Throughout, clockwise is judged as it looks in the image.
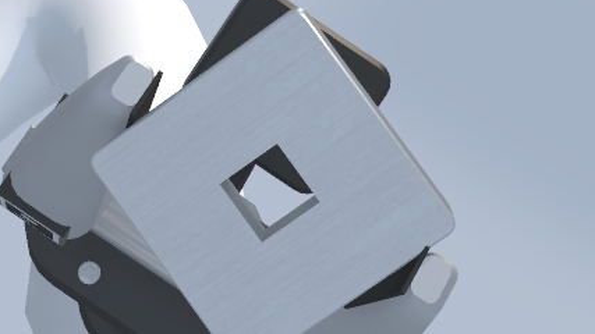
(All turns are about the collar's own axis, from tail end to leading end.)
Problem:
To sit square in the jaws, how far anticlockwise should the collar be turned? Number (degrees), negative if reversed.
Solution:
21
